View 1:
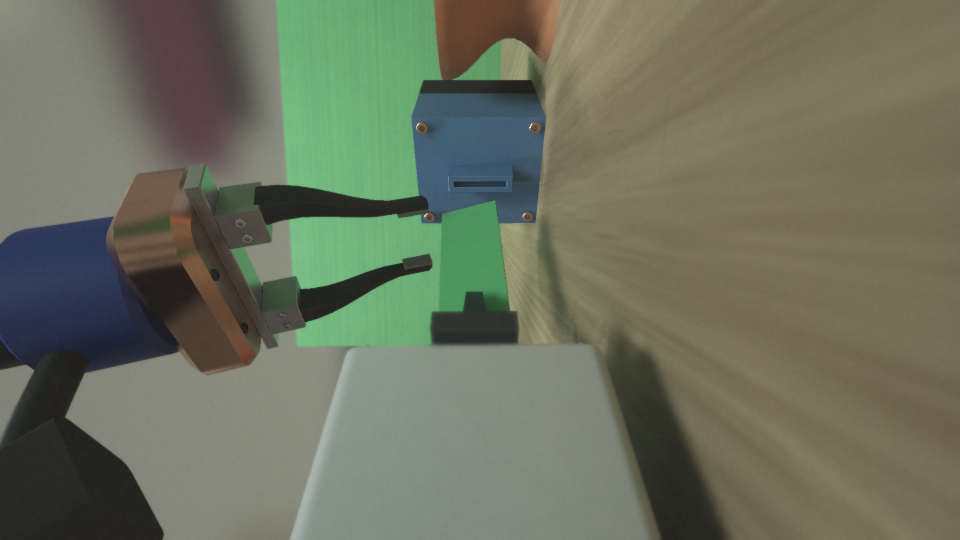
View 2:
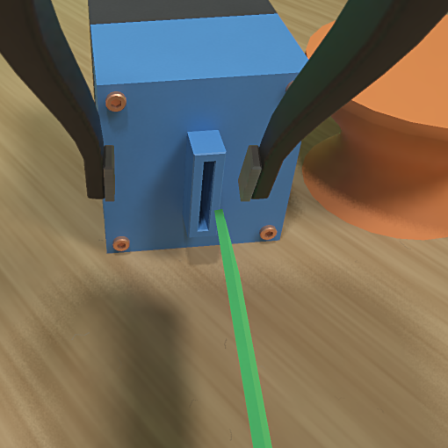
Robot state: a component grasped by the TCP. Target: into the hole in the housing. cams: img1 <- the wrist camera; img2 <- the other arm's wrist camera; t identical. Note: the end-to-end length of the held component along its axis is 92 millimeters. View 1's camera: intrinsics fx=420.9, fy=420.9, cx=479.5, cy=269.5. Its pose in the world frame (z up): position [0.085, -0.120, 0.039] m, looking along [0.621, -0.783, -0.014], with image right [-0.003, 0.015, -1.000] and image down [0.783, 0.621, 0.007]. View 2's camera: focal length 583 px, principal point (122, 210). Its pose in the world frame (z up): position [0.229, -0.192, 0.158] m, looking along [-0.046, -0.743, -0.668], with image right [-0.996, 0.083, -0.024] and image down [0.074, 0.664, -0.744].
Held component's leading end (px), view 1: (468, 208)

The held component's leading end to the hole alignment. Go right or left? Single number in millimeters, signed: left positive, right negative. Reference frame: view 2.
2.2

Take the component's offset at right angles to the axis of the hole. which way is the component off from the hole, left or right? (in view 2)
right
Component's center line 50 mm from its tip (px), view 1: (472, 278)
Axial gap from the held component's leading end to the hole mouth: 27.1 mm
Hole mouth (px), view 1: (480, 184)
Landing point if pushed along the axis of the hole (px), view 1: (469, 183)
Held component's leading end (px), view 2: (227, 243)
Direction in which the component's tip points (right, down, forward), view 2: [0.00, -0.69, 0.72]
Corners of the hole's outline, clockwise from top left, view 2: (204, 162), (214, 161), (207, 230), (198, 230)

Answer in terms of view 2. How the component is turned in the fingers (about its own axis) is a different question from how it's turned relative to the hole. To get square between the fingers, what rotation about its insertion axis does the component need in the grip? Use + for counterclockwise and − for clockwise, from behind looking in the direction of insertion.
-16°

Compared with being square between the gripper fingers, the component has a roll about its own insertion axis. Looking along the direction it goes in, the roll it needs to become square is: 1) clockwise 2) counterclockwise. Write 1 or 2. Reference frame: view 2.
1

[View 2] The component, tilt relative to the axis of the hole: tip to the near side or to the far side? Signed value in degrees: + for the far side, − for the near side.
0

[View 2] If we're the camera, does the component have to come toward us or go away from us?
away from us
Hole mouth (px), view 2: (206, 198)
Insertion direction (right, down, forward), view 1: [-0.01, -0.62, 0.78]
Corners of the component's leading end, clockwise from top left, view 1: (441, 213), (495, 200), (496, 203), (443, 217)
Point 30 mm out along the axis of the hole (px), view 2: (226, 266)
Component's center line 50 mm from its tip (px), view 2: (256, 409)

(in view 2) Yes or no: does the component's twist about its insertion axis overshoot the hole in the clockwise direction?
No

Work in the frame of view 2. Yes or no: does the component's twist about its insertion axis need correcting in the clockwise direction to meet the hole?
Yes
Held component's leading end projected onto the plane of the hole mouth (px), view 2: (208, 182)
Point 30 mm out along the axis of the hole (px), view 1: (481, 212)

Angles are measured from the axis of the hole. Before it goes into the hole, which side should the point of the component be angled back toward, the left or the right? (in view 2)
It should be angled back toward the left.

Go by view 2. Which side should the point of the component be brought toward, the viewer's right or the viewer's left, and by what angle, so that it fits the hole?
The viewer's left, 5°

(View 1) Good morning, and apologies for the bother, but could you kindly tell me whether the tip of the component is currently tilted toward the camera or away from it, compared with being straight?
Toward

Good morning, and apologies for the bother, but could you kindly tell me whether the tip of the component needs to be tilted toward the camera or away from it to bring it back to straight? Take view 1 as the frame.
Away

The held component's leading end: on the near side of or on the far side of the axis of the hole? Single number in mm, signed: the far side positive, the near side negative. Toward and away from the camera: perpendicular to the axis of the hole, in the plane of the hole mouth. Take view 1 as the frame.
-0.5
